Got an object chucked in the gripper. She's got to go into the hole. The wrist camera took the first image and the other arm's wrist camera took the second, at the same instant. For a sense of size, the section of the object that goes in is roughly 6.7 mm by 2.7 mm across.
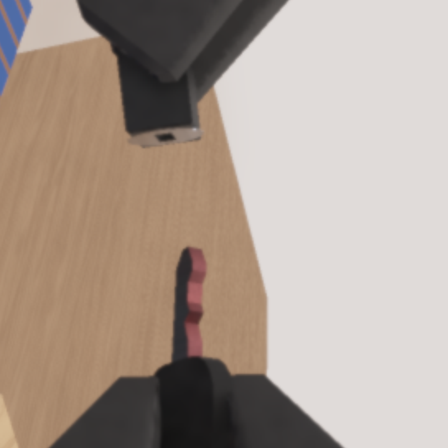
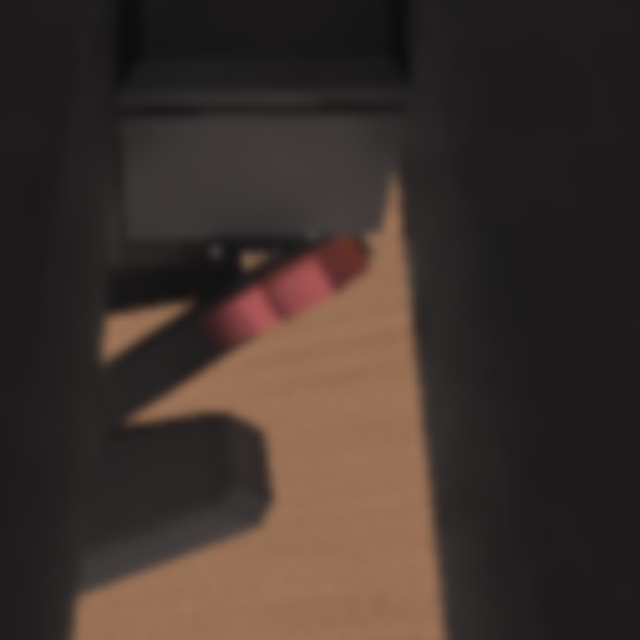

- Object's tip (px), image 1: (192, 249)
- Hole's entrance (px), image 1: (165, 137)
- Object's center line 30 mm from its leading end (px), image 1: (184, 421)
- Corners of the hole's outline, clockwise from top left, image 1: (153, 134), (171, 132), (176, 139), (159, 141)
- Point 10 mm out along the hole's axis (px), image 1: (172, 198)
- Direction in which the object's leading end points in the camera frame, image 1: [0.04, -0.99, 0.16]
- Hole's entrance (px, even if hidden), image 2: (251, 151)
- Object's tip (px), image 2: (336, 268)
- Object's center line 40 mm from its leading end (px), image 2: (171, 348)
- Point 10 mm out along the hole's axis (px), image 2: (248, 204)
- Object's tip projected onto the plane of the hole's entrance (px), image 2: (353, 176)
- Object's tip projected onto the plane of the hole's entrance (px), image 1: (179, 141)
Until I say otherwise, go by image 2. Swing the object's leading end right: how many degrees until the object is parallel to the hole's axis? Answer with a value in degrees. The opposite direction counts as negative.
-17
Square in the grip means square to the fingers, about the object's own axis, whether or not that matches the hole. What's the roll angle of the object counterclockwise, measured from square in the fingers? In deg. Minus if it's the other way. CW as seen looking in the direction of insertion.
-28
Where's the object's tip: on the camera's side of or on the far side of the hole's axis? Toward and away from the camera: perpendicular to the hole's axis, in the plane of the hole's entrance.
Camera's side
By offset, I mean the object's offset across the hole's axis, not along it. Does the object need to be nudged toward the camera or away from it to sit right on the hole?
Away from it
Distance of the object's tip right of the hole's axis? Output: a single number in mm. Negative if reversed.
6.1
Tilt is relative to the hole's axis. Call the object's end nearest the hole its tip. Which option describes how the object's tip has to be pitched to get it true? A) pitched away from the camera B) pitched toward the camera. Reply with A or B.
A
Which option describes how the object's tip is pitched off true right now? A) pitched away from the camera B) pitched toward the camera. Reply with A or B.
B
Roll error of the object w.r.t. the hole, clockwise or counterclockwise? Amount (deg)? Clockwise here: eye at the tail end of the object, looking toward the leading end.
Clockwise, 34 degrees
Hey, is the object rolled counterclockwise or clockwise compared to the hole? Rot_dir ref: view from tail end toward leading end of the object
Clockwise
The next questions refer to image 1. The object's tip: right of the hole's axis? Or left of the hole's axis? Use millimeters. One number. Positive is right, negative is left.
2.3
